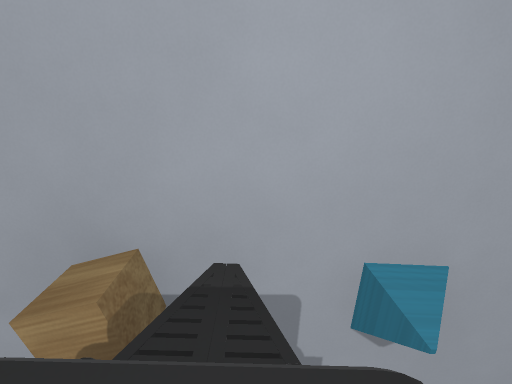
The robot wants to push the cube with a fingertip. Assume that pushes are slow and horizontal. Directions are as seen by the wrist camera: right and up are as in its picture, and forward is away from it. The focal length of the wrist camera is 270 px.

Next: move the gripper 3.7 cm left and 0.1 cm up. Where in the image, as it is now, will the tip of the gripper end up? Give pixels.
[125, 268]

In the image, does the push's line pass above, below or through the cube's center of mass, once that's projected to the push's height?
Above it

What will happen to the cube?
It slides, and turns counterclockwise by about 40° (seen from above).
